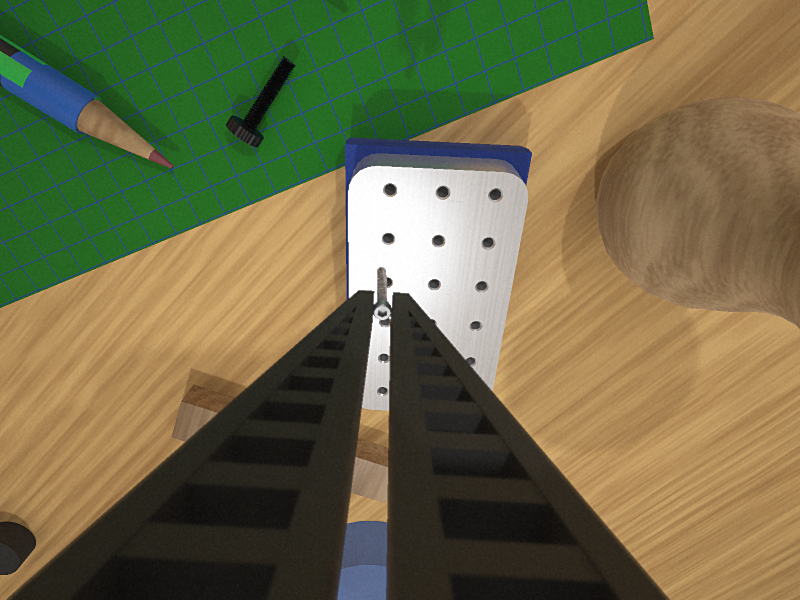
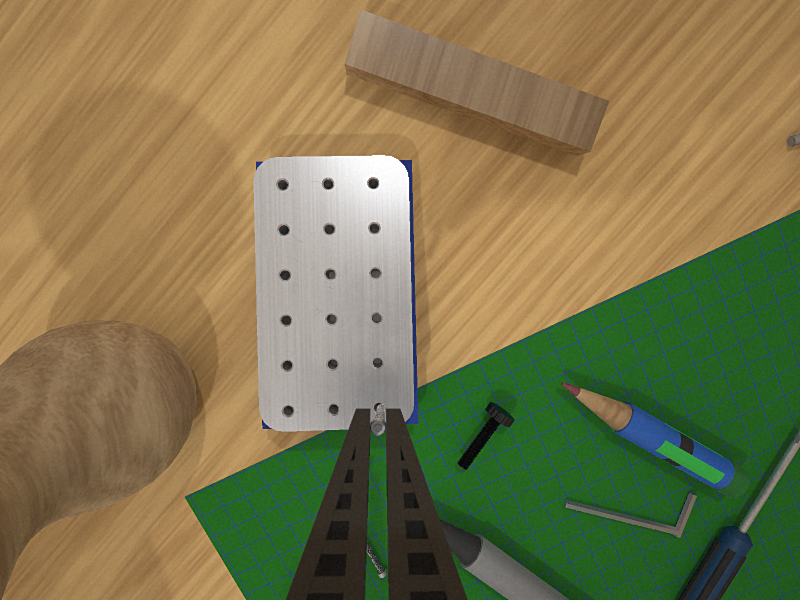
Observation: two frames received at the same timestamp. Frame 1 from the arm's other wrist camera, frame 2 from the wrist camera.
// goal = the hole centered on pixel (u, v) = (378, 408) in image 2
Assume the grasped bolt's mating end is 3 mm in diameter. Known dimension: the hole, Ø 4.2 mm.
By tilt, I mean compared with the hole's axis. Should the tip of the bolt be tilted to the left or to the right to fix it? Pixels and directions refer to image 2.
The tip should be tilted to the left.
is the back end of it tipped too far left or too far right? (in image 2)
left
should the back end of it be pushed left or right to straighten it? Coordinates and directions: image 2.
right
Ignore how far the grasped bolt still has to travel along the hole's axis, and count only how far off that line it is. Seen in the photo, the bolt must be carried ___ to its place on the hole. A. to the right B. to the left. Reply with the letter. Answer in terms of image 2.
B
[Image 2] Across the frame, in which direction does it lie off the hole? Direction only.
right
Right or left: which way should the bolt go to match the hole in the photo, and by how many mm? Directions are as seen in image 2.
Left, 0.9 mm
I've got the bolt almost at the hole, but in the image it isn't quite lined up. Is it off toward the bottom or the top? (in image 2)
top
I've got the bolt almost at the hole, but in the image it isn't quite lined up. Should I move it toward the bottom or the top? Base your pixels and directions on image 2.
bottom
